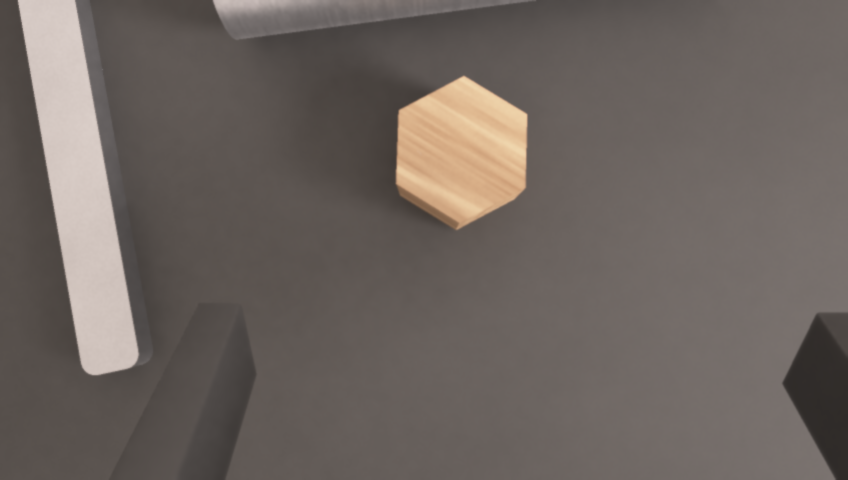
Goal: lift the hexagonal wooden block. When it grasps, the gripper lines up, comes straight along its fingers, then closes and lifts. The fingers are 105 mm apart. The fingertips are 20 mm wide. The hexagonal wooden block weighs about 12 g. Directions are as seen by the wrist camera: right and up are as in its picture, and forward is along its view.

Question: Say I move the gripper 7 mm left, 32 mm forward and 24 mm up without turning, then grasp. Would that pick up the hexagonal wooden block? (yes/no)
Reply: no

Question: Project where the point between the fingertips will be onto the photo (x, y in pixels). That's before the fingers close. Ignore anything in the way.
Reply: (471, 224)

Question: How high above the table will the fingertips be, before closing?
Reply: 25 mm
